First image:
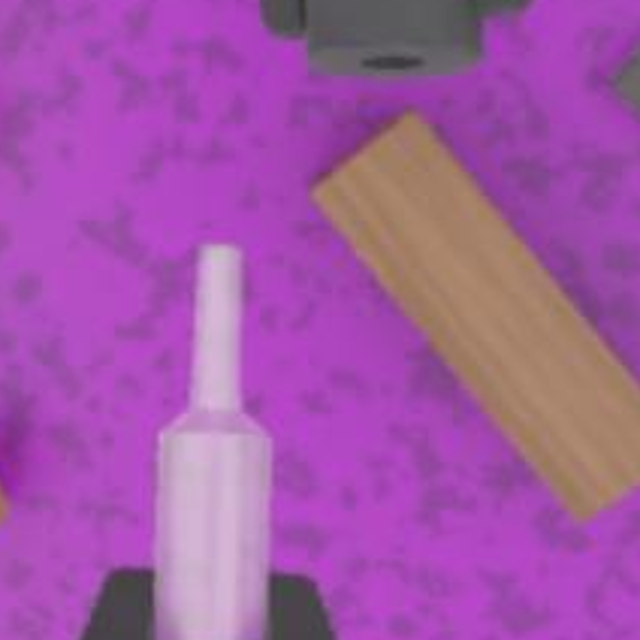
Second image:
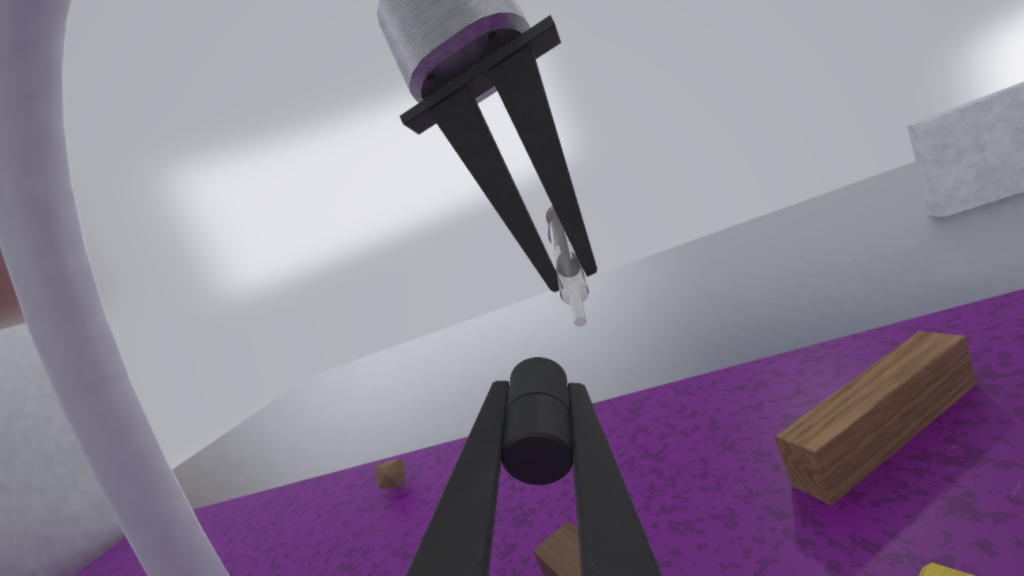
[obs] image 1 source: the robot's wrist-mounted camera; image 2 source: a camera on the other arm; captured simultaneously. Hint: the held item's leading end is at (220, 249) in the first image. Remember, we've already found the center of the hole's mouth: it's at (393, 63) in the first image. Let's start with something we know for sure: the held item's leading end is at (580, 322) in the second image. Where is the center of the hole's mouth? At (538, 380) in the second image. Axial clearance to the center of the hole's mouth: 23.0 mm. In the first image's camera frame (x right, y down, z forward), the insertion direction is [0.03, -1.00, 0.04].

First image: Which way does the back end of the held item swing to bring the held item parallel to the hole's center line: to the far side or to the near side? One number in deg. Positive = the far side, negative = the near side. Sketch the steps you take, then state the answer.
If it were straight, the held item would be seen about 86° from end-on
It's seen about 80° from end-on
Its back end leans 86 - 80 = 6° to the near side, so its leading end points to the far side
Answer: 6
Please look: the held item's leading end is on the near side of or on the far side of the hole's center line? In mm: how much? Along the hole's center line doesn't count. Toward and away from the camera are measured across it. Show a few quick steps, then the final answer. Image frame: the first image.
The first image: leading end at (220, 249), hole at (393, 63)
The second image: leading end at (580, 322), hole at (538, 380)
Let g be the gap along the axis, d the offset away from the first image's camera, and s the offset to the right in the first image
s ≈ -19.9 mm
In the first image it looks 21.5 mm out along the axis: 0.98 g + 0.2 d + 0.01 s = 21.5
In the second image it looks 23.4 mm out along the axis: 0.6 g - 0.72 d - 0.35 s = 23.4
Solving: g = 22.9 mm, d = -3.7 mm
Answer: near side, 3.7 mm
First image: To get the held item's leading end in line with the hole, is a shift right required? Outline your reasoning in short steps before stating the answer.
Leading end at (220, 249), hole at (393, 63)
Gap along the axis ≈ 23.0 mm
Pushed straight in, it lands at (224, 56)
Its miss has a component of 168.2 px left
Scale that way ≈ 8.43 px/mm
Offset = 168.2 / 8.43 = 20.0 mm
Answer: yes
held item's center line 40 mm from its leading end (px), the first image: (210, 594)
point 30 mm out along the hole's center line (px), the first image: (388, 312)
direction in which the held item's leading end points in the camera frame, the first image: [0.04, -0.99, 0.16]
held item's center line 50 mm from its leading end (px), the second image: (568, 264)
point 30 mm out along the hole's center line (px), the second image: (539, 337)
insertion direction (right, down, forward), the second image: [-0.06, 0.43, -0.90]
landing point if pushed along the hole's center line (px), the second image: (585, 354)
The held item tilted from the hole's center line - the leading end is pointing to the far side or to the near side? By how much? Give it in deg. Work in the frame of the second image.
far side, 6°
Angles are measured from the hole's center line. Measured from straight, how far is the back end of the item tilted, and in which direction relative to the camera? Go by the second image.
6°, toward the camera
